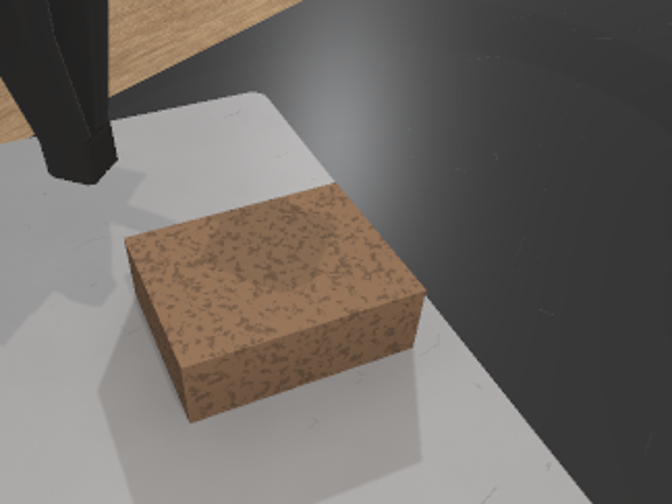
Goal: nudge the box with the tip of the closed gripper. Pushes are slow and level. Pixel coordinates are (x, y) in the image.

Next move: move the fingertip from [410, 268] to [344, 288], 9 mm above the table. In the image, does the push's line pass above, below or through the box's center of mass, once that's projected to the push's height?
Through it

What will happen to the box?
It slides along with almost no turn.
